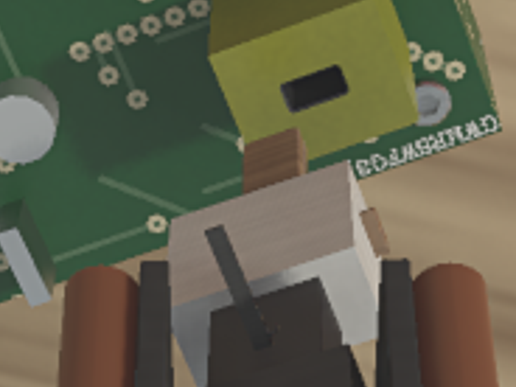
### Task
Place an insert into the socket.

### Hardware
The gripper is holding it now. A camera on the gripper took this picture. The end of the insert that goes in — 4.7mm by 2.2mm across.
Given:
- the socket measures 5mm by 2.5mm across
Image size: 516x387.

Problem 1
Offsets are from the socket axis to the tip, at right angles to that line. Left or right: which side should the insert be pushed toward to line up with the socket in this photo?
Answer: right
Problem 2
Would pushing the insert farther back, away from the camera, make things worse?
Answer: Yes
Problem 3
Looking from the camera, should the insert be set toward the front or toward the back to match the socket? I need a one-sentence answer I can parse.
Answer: It should be set toward the front.
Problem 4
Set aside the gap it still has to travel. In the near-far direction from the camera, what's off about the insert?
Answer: It's too far from the camera.
